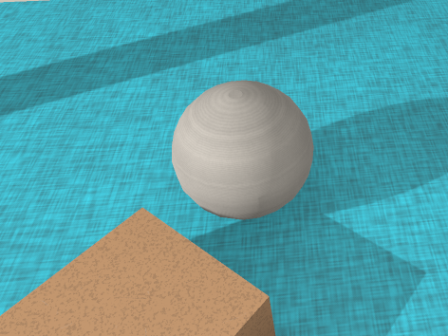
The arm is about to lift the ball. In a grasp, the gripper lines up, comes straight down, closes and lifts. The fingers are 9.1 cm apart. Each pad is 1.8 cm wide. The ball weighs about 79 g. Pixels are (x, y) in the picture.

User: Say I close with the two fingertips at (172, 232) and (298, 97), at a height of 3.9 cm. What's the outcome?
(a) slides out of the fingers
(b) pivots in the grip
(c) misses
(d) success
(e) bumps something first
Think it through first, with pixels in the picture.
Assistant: Way in: clear.
The fingers overlap it by 2.4 cm from their tips.
Width at the pads: 5.9 cm
Once gripped, the pads press on it about 10° from head-on.
Weight: about 79 g
Center of mass: (244, 149), 0.7 cm horizontally from the middle of where it's gripped
The pads can hold that.
Answer: d
